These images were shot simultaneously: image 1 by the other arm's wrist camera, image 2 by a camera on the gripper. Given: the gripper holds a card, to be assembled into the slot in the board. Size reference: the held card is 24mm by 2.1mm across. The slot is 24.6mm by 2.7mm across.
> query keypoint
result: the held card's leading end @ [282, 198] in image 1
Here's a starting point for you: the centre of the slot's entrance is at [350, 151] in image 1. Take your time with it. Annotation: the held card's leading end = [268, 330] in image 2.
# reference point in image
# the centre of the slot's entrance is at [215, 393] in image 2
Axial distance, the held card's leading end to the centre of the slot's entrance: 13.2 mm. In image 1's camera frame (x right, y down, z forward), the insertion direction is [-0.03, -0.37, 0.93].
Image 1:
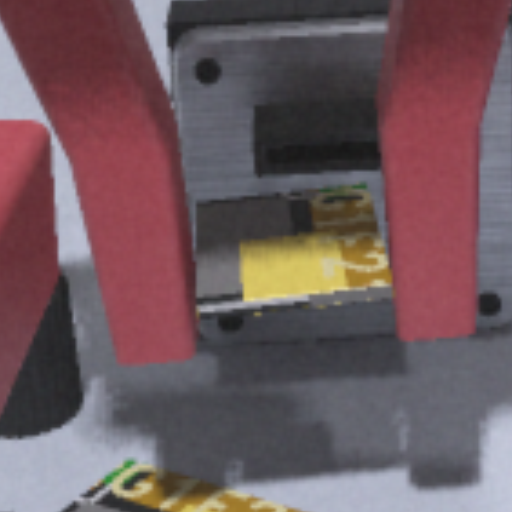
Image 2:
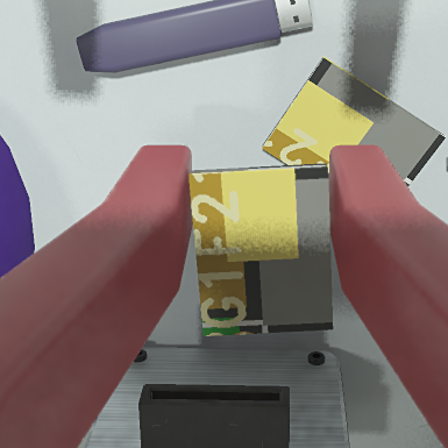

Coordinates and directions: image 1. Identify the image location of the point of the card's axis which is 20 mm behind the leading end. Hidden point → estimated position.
[290, 259]
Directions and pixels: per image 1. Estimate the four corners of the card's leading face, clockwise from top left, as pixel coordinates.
[195, 201], [367, 182], [368, 196], [196, 215]
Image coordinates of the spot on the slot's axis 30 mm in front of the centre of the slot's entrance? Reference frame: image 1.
[358, 236]
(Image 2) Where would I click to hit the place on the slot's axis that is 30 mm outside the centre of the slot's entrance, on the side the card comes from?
[212, 250]
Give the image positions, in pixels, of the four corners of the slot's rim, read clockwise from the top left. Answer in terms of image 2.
[151, 388], [279, 390], [279, 399], [149, 397]
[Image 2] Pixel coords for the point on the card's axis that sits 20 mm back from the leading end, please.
[262, 232]
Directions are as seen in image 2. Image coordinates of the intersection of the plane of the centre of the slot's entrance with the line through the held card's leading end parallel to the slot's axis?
[267, 391]
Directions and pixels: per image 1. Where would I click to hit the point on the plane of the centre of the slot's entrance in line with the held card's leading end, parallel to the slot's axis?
[282, 163]
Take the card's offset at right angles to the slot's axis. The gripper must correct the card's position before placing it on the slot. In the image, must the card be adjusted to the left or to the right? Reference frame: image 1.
To the right
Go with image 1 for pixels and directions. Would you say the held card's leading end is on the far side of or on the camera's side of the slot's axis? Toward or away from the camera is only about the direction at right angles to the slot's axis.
far side
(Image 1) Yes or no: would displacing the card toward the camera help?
Yes
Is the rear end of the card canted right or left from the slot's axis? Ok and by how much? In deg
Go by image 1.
3.2 degrees right
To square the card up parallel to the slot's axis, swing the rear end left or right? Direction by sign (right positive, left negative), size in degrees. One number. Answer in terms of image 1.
-3.2
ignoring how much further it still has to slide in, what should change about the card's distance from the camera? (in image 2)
make it closer
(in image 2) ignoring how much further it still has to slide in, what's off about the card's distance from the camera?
it's too far
